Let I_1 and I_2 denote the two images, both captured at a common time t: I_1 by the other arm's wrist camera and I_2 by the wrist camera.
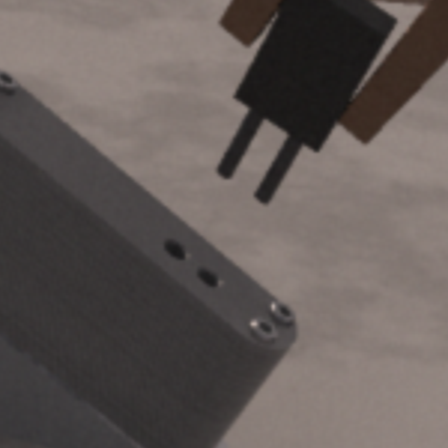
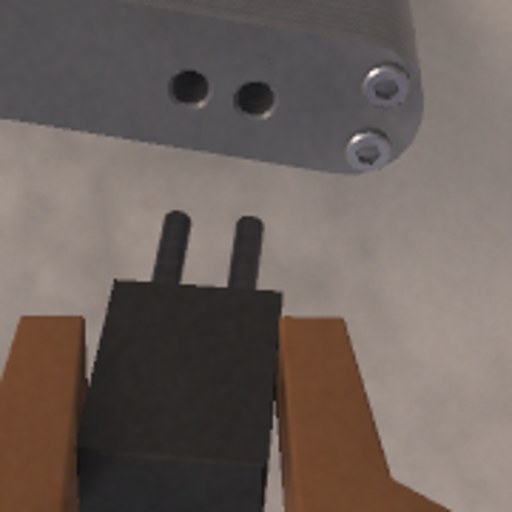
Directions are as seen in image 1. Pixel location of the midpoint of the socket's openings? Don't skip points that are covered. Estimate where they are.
[193, 263]
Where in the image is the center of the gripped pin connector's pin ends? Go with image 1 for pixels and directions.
[242, 185]
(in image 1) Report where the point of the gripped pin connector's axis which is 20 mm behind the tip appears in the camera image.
[293, 97]
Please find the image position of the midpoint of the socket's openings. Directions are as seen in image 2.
[222, 95]
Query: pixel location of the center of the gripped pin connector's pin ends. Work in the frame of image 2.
[213, 224]
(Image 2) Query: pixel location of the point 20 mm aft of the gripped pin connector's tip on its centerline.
[193, 344]
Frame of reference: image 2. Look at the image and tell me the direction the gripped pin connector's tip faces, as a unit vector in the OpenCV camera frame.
[0.11, -0.66, 0.74]
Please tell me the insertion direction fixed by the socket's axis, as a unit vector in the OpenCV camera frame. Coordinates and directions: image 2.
[0.05, -0.63, 0.78]
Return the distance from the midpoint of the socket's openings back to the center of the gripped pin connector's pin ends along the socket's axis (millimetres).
21.8 mm
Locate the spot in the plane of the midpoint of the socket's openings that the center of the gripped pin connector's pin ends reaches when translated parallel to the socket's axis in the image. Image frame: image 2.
[221, 124]
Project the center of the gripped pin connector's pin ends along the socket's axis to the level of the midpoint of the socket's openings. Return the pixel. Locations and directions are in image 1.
[185, 272]
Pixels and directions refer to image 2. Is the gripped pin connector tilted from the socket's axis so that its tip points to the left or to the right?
Right
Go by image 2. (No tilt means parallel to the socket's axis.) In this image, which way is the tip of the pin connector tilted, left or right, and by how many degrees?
Right, 3.1 degrees
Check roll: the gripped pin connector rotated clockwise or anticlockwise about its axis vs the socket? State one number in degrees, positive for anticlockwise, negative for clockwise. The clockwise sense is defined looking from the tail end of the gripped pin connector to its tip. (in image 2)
8.6
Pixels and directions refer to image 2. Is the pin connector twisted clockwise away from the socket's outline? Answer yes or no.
No
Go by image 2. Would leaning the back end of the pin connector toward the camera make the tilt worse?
No
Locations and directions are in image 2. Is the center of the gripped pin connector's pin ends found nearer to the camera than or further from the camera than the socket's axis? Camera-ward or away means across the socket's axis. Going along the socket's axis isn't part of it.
Further
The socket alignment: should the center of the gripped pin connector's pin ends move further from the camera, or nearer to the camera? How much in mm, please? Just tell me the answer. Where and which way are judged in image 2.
Nearer, 4.0 mm
